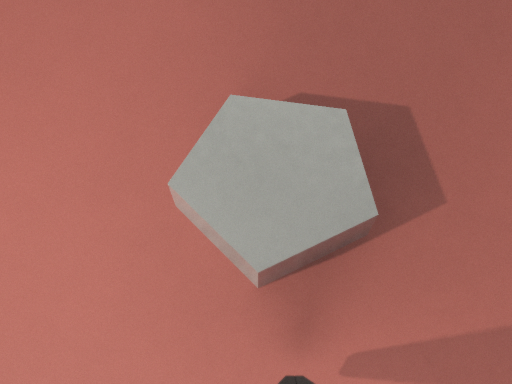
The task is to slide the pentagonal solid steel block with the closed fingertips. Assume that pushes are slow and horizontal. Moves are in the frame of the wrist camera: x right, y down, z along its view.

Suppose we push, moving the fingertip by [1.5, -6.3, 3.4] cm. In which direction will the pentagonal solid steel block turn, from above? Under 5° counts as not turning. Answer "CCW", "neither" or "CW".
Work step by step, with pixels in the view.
The push goes from [294, 383] to [328, 166].
In the view, it goes mostly up.
The center of mass is at [275, 181].
The push's line passes right of the center of mass.
Pushing up, right of the center of mass, turns it counterclockwise.
Answer: CCW

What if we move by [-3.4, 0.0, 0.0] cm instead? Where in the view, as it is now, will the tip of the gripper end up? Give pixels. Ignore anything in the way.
[171, 383]
